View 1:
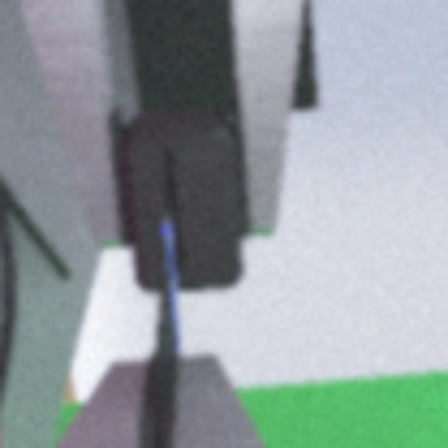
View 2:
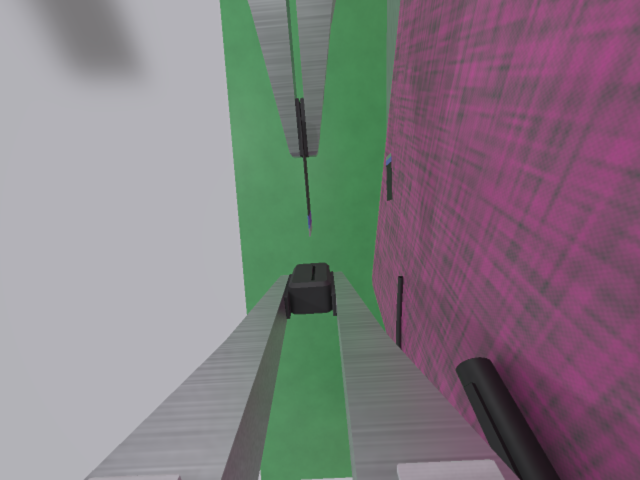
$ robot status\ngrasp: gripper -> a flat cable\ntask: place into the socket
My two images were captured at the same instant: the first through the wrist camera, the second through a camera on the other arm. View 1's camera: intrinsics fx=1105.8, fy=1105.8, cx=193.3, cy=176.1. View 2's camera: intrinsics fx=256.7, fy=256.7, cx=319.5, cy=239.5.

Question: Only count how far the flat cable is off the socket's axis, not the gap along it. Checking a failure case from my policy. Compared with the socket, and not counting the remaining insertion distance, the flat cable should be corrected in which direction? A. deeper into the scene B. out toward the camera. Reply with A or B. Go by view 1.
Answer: B
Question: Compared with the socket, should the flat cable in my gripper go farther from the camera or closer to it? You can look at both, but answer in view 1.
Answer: It should go closer to the camera.
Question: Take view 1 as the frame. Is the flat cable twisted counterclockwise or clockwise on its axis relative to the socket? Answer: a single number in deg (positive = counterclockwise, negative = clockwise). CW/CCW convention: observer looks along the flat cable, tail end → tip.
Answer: 0
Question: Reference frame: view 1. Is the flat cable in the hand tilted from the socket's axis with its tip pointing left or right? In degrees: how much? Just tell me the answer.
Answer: 0°
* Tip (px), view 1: [173, 279]
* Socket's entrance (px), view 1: [173, 210]
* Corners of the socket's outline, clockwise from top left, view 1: [163, 151], [171, 150], [182, 268], [175, 269]
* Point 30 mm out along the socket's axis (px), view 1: [169, 268]
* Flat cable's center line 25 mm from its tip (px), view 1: [169, 342]
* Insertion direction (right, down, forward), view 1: [0.00, -0.27, 0.96]
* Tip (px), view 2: [310, 231]
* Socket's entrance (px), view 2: [313, 272]
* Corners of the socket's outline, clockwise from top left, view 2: [313, 265], [315, 265], [314, 280], [311, 280]
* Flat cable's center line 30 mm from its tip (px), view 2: [306, 174]
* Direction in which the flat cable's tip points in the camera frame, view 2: [0.07, 0.97, 0.23]
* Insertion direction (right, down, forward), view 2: [0.07, 0.97, 0.23]
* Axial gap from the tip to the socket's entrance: 21 mm
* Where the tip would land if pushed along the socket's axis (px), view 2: [313, 268]
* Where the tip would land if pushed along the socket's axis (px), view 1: [175, 238]
